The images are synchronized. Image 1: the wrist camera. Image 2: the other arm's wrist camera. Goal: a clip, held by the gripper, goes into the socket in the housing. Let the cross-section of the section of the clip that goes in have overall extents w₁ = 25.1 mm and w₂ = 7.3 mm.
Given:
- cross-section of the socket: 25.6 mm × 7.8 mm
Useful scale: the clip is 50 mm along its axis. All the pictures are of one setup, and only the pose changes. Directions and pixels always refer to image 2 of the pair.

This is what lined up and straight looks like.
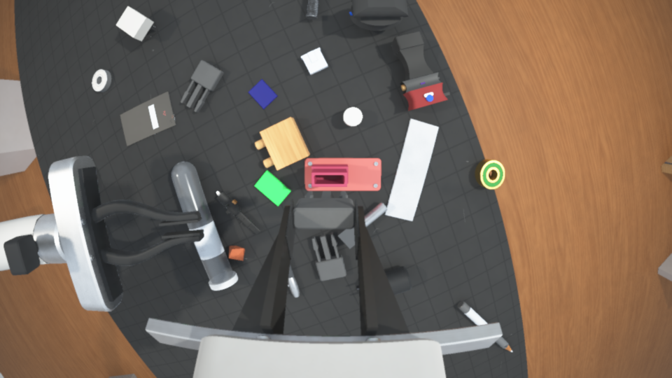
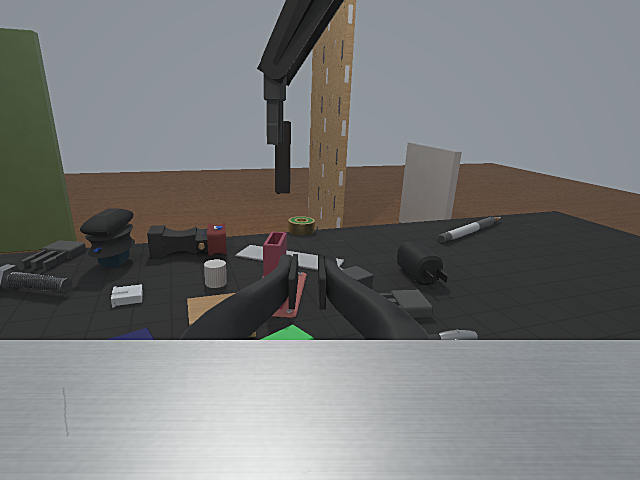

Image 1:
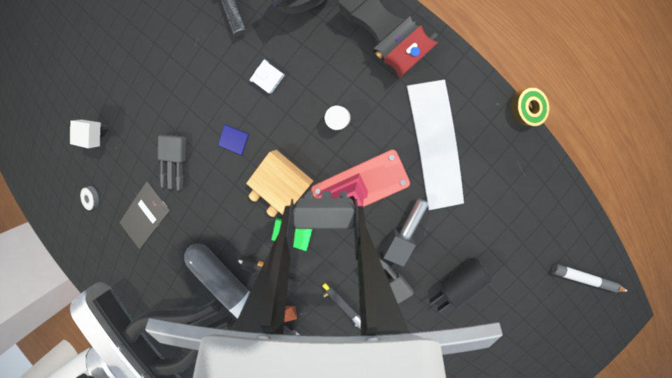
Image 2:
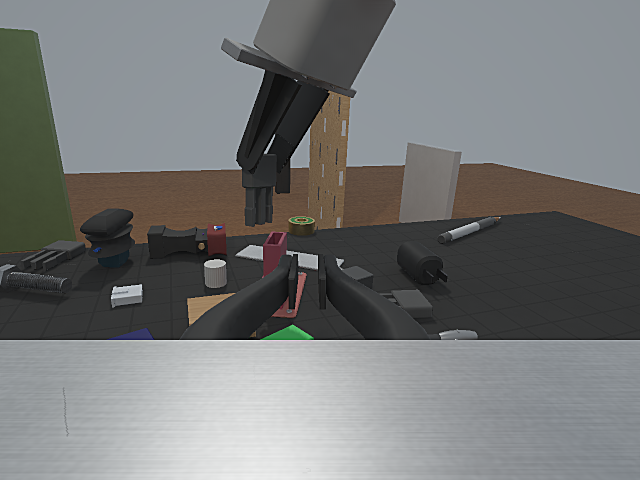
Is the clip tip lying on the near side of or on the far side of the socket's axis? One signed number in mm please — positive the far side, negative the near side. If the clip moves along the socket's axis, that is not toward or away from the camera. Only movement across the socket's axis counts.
1.6
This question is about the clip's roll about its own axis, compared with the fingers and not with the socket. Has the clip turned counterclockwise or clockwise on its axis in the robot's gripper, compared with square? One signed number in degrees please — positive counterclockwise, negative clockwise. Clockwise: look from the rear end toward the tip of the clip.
0
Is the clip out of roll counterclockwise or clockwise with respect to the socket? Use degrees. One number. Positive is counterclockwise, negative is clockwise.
-26
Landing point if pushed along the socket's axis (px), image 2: [259, 237]
